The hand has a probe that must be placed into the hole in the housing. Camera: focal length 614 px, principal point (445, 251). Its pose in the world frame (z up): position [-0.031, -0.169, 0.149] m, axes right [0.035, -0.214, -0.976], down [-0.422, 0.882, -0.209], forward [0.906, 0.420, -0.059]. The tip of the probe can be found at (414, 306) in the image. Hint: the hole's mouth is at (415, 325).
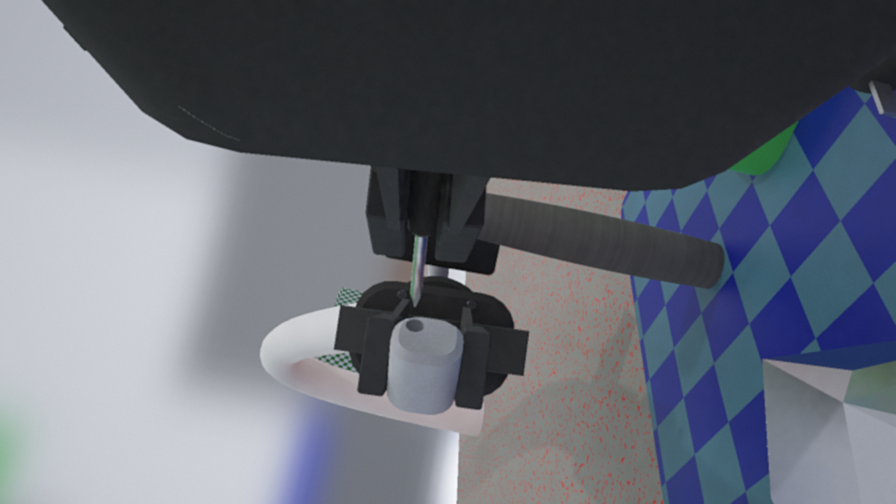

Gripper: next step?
It's lined up and straight, so slide it straight in.
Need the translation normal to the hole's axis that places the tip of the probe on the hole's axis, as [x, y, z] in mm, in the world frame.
[0.5, -0.2, -0.7]
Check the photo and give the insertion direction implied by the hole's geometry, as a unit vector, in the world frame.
[0.18, 0.98, -0.10]
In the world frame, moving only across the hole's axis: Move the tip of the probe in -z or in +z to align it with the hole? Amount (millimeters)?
-z, 1 mm
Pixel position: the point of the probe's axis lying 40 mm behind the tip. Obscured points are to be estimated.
(425, 195)
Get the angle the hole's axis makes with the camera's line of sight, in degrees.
48 degrees
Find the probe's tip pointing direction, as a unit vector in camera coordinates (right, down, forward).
[-0.10, 0.81, 0.58]
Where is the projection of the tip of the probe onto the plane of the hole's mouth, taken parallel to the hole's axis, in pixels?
(412, 326)
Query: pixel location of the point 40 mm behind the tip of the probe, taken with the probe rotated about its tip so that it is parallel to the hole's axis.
(426, 195)
